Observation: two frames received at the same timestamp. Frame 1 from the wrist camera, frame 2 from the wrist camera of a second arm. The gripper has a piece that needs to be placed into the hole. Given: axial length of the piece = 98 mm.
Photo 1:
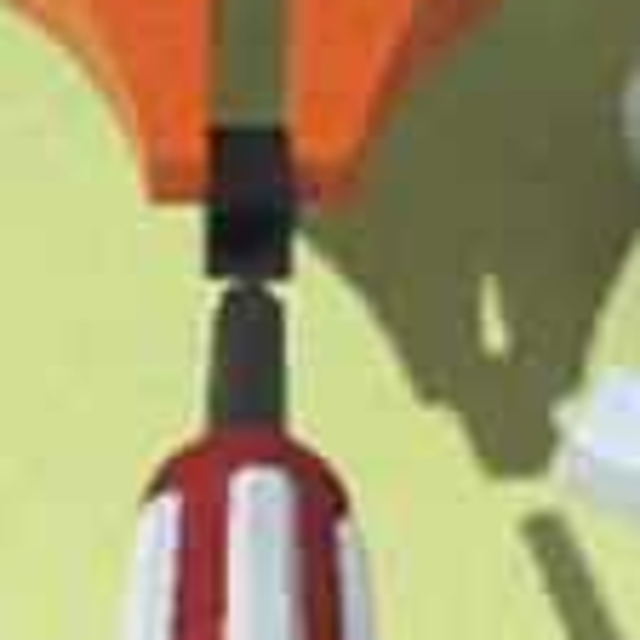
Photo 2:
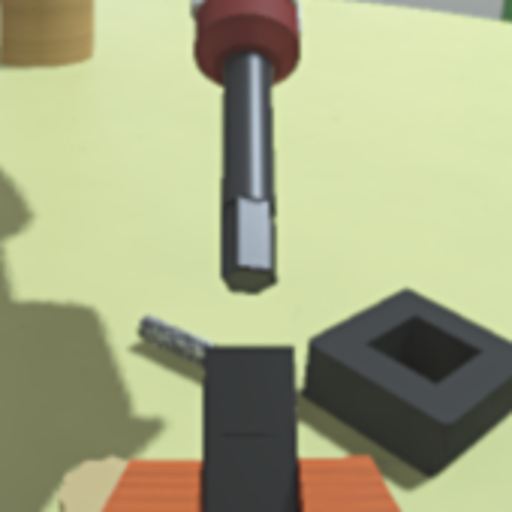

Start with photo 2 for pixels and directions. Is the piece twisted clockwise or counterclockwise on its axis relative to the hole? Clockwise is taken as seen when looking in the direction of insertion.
Clockwise
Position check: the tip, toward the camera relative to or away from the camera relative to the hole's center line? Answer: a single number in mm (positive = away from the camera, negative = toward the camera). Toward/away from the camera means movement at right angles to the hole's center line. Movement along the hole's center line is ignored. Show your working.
Photo 2: tip at (249, 283), hole at (249, 365)
Photo 1: tip at (248, 308), hole at (249, 234)
Let g be the gap along the axis, d the offset away from photo 2's camera, and s the offset to the right in photo 2
s ≈ 0.1 mm
In photo 2 it looks 9.7 mm out along the axis: 0.92 g - 0.4 d = 9.7
In photo 1 it looks 7.2 mm out along the axis: 0.33 g + 0.95 d = 7.2
Solving: g = 12.0 mm, d = 3.4 mm
Answer: 3.4
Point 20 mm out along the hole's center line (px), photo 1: (249, 305)
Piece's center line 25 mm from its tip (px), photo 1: (246, 430)
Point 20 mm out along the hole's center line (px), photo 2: (247, 210)
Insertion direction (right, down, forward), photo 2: [0.01, 0.91, -0.42]
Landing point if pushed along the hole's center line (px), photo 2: (250, 378)
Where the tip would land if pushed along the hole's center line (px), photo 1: (248, 265)
